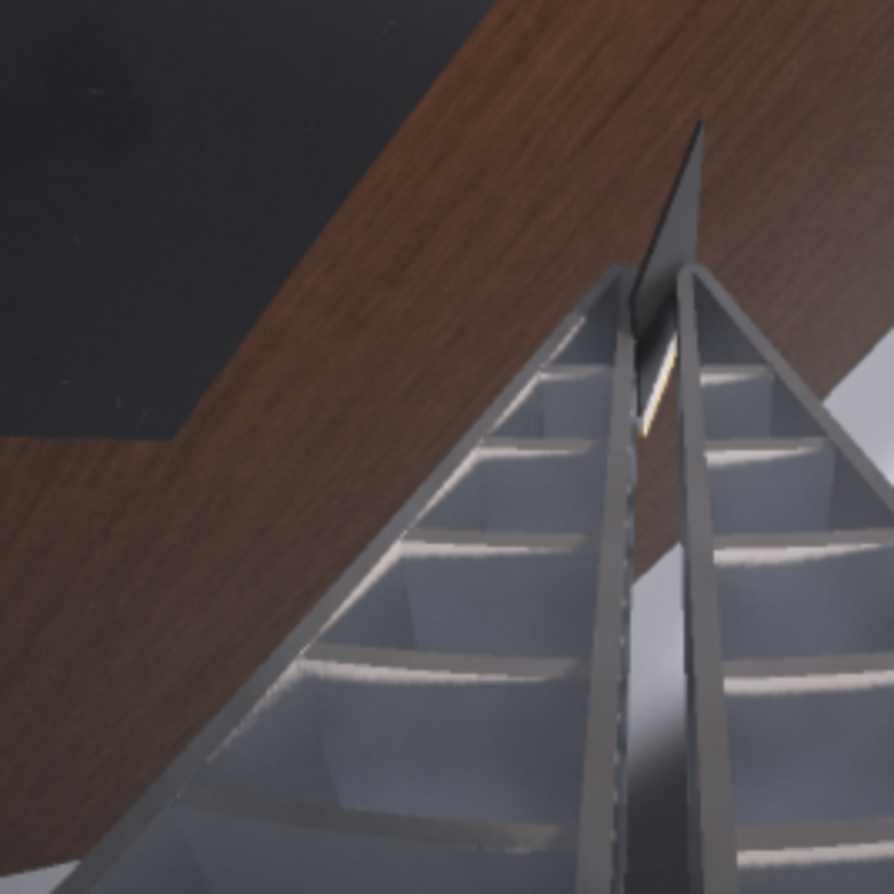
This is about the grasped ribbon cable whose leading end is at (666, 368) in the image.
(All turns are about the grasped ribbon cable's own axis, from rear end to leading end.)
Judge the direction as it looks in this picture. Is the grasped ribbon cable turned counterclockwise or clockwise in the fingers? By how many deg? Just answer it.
Clockwise, 19.3°
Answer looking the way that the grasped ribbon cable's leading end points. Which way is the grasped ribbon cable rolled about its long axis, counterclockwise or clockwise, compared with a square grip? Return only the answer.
Clockwise
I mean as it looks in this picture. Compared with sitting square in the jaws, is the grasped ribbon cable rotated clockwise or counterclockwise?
Clockwise
